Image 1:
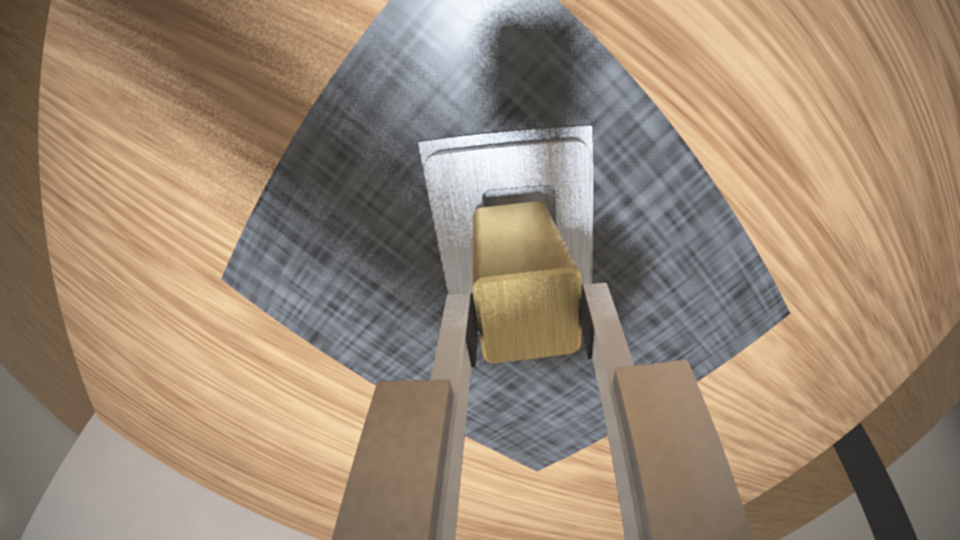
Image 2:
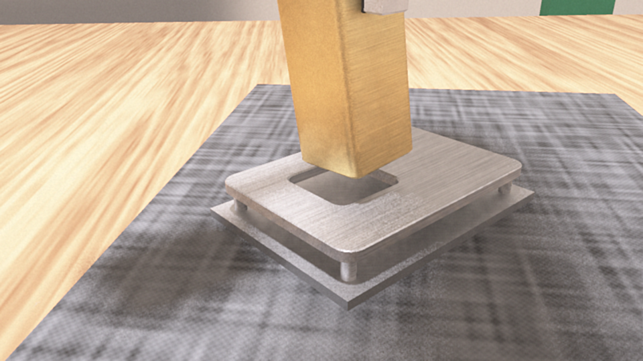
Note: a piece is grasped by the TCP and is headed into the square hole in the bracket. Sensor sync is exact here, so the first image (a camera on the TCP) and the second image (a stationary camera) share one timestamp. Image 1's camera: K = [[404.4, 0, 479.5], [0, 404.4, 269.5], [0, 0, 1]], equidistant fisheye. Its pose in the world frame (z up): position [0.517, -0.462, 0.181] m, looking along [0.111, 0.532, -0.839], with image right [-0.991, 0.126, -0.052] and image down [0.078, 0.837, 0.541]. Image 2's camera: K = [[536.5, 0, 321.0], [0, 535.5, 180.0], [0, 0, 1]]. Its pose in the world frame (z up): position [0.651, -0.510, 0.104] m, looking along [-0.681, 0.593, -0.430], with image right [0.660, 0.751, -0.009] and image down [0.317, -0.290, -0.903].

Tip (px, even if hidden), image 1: [512, 237]
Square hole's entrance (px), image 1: [521, 221]
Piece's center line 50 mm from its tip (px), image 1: [525, 297]
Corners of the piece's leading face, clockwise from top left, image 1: [474, 210], [542, 202], [546, 263], [483, 271]
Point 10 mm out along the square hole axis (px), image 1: [521, 231]
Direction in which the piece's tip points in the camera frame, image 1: [-0.02, -0.45, 0.89]
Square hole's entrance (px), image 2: [343, 178]
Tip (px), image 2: [357, 156]
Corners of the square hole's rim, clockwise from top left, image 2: [284, 177], [344, 155], [403, 180], [341, 207]
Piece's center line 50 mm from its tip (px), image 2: [341, 18]
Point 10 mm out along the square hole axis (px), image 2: [343, 154]
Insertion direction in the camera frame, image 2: [0.01, 0.90, 0.43]
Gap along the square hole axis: 10.0 mm
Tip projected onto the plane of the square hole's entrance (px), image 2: [356, 180]
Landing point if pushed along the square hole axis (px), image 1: [511, 227]
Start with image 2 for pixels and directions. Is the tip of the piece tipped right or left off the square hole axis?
Right
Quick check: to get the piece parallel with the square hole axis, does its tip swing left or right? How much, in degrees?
Left, 7 degrees
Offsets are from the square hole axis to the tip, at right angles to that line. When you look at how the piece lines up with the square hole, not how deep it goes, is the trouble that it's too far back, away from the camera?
No
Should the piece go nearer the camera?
No
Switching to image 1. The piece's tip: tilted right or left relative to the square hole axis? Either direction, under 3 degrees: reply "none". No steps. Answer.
Left
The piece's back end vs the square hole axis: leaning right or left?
Right
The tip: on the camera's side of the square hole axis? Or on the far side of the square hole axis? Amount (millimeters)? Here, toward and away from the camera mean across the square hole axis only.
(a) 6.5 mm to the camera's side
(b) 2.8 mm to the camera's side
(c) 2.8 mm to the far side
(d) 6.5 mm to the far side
c
